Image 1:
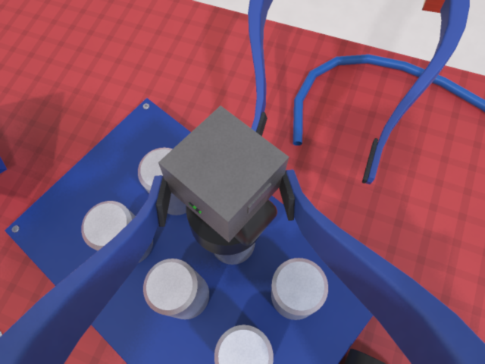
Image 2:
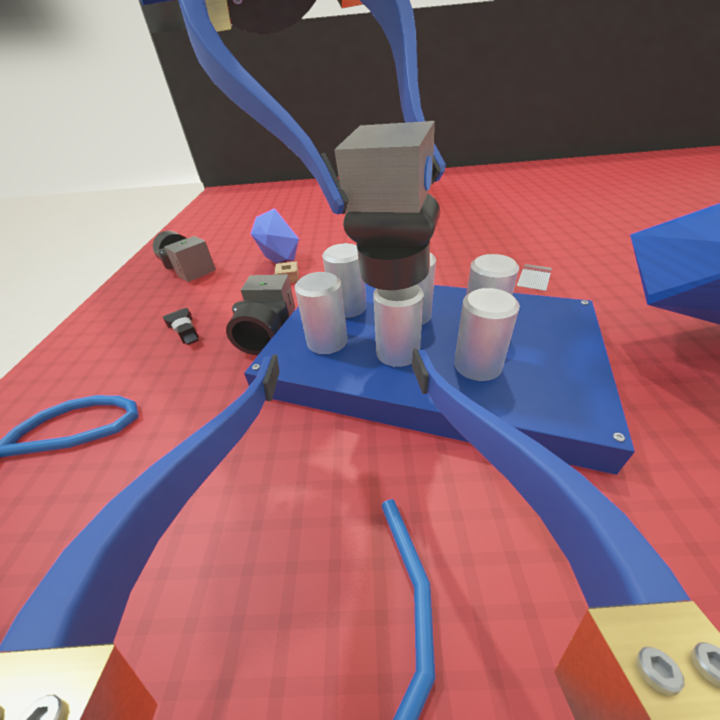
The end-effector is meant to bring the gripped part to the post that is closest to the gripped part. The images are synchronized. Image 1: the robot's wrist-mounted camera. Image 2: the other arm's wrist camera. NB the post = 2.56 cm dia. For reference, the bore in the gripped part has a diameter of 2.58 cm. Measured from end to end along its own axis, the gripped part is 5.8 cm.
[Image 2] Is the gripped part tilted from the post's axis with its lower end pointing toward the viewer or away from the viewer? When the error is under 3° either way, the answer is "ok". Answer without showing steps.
Away
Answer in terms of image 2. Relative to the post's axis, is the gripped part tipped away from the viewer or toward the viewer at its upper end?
Toward
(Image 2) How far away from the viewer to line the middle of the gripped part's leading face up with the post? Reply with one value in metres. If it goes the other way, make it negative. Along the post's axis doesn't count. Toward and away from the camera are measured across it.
-0.0004
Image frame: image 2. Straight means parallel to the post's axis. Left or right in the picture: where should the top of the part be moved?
Right
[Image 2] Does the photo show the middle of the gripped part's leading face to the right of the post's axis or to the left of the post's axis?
Left
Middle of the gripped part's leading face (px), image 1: (226, 218)
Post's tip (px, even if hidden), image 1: (225, 222)
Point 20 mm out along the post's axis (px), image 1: (221, 210)
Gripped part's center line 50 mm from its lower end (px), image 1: (224, 170)
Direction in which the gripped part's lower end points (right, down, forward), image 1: [-0.02, 0.42, 0.91]
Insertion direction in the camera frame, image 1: [0.06, 0.37, 0.93]
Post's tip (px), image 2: (398, 289)
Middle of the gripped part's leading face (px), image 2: (394, 270)
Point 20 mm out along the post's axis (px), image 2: (398, 252)
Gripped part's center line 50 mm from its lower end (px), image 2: (387, 158)
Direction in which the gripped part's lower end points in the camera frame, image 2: [0.12, 0.69, 0.72]
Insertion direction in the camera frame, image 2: [0.07, 0.75, 0.66]
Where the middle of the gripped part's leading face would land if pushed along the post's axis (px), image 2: (394, 289)
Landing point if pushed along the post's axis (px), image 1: (228, 225)
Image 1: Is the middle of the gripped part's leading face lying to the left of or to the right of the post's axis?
Right
